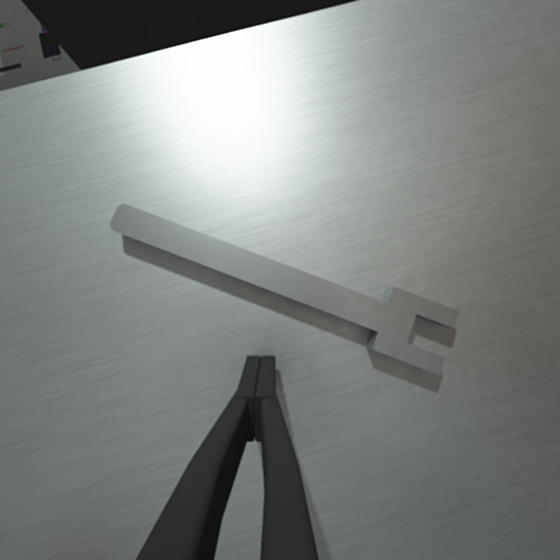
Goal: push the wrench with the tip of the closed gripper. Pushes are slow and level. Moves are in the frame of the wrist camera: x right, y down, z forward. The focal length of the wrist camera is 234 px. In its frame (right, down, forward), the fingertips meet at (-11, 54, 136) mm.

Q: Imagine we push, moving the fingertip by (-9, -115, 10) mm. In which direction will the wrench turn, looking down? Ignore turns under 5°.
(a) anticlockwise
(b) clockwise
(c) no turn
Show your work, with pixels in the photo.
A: The push goes from (261, 373) to (248, 182).
In the photo, it goes mostly up.
The center of mass is at (293, 284).
The push's line passes left of the center of mass.
Pushing up, left of the center of mass, turns it clockwise.
Answer: b

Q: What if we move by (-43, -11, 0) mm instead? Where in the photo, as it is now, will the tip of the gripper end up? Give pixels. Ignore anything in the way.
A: (186, 353)
